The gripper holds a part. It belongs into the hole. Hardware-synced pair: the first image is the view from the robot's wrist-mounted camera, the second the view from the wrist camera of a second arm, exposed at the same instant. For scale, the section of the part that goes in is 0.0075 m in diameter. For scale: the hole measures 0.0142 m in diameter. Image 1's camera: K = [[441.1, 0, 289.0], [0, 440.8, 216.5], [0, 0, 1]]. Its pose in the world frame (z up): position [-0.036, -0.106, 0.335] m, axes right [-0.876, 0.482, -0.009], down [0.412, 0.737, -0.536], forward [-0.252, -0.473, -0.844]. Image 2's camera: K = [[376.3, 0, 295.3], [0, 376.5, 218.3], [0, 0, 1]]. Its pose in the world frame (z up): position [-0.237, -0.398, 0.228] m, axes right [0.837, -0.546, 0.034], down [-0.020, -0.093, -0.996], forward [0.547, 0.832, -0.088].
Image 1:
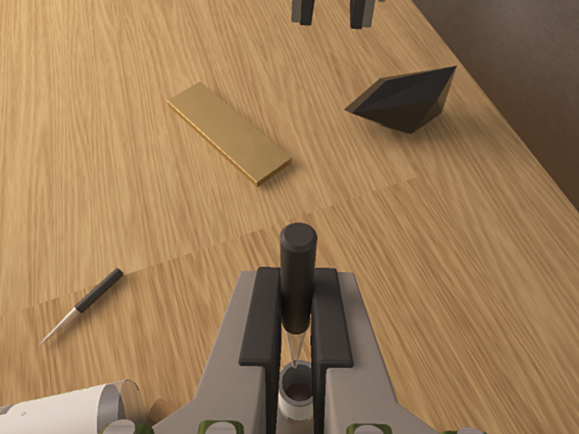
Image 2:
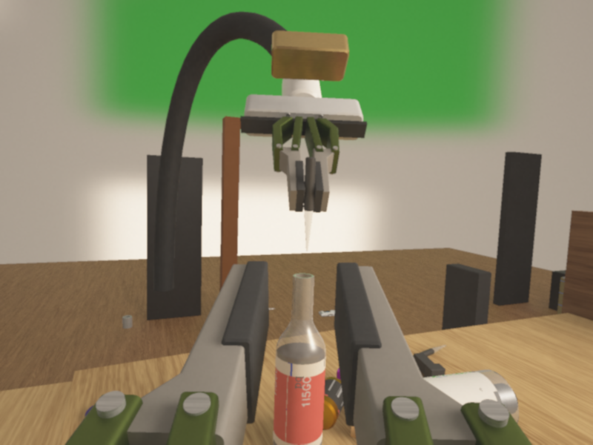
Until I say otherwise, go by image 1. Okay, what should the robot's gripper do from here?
Tilt the part's rear end 7 degrees down in the image, pivoting on its bottom. Then guide it straight in.
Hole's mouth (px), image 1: [299, 382]
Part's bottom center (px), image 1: [294, 366]
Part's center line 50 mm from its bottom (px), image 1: [296, 297]
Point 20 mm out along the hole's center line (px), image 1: [300, 370]
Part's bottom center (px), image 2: [306, 251]
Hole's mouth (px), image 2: [303, 275]
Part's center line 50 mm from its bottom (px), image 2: [309, 192]
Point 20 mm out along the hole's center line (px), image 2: [304, 252]
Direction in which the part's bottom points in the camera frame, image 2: [-0.03, 0.98, 0.21]
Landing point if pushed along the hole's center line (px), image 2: [306, 276]
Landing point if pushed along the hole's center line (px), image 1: [294, 379]
